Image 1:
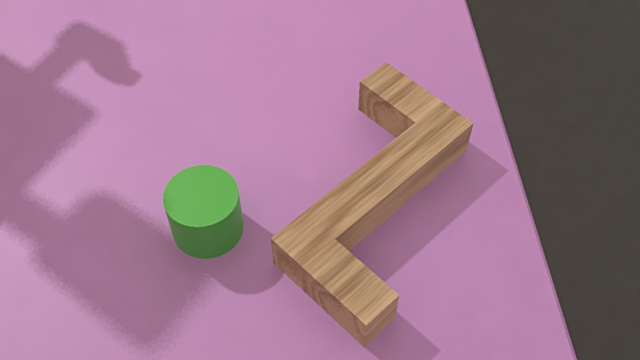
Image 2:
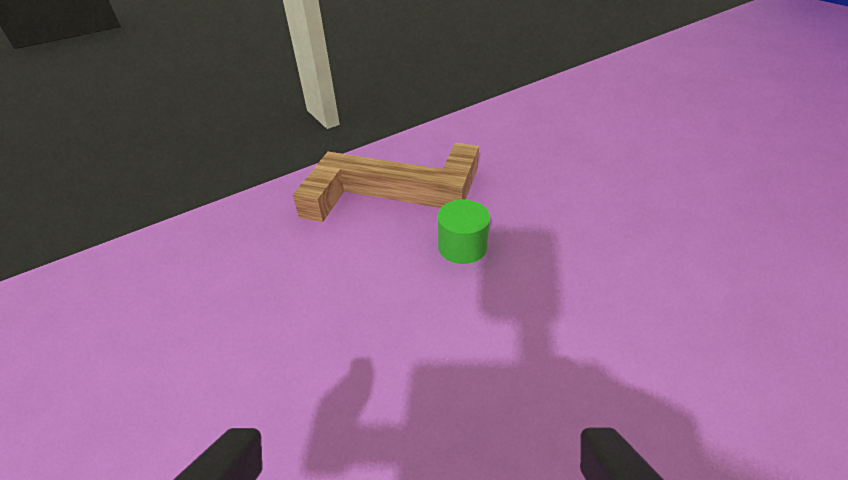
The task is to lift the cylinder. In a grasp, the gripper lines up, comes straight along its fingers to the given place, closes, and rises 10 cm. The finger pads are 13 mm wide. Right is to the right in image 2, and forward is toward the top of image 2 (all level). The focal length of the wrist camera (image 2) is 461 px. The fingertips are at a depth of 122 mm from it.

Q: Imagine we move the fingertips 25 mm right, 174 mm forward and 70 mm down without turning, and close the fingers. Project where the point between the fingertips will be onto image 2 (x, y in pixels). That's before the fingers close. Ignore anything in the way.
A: (464, 218)

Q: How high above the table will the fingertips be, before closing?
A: 24 mm

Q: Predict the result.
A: It's held firmly, and lifts cleanly.

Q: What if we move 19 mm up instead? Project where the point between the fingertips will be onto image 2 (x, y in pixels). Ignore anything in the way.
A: (416, 419)

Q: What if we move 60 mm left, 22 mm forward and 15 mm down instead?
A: (235, 403)

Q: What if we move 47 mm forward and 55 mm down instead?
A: (424, 391)

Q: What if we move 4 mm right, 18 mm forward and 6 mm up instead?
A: (434, 377)
